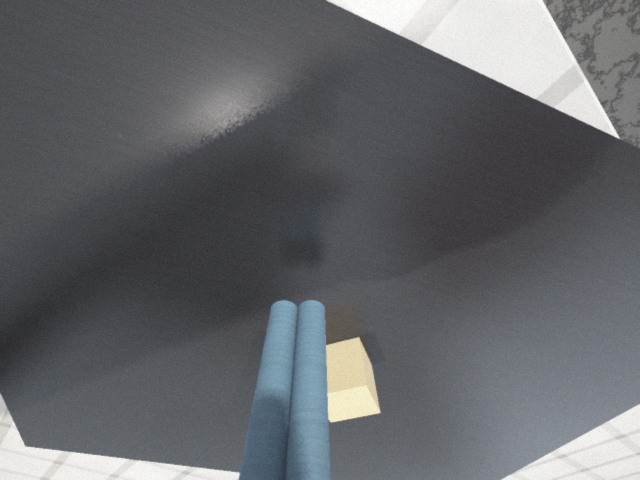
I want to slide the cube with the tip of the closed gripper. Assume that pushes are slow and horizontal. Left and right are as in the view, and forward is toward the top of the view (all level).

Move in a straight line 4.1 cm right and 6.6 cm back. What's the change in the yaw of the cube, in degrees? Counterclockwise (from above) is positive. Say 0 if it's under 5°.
-45
